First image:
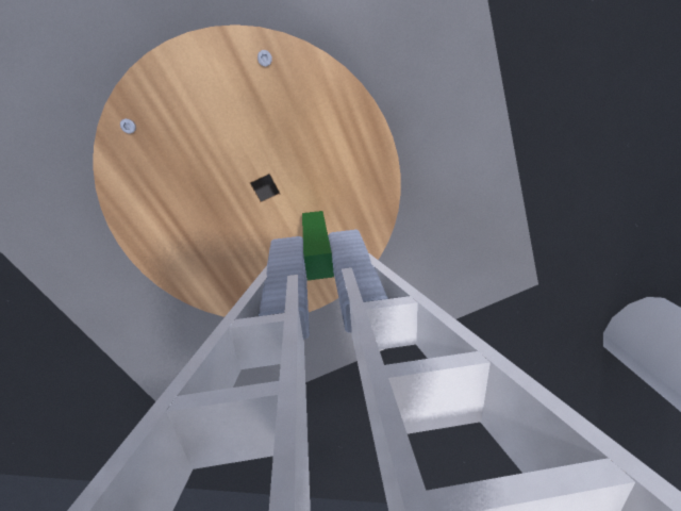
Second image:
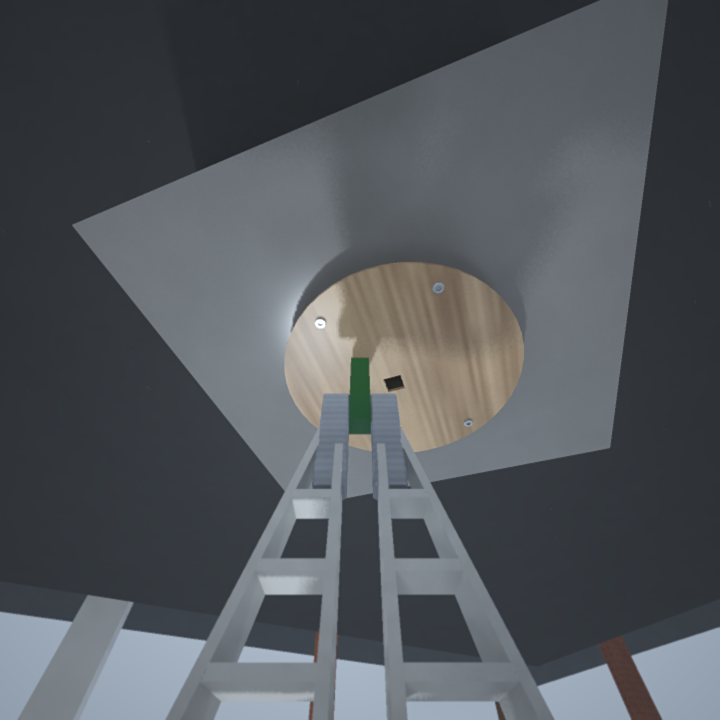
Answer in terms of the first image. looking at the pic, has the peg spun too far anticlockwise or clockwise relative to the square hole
clockwise
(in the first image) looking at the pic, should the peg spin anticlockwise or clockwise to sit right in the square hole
anticlockwise
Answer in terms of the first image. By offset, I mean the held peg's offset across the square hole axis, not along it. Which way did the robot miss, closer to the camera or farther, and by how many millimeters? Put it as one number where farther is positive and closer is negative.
+9.7 mm
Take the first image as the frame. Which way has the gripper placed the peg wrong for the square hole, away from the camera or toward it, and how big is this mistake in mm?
Away from the camera, 9.7 mm.
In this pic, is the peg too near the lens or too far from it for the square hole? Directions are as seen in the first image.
Too far
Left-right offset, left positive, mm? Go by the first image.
-17.1 mm
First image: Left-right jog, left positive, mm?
17.1 mm
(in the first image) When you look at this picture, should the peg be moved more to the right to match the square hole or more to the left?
left
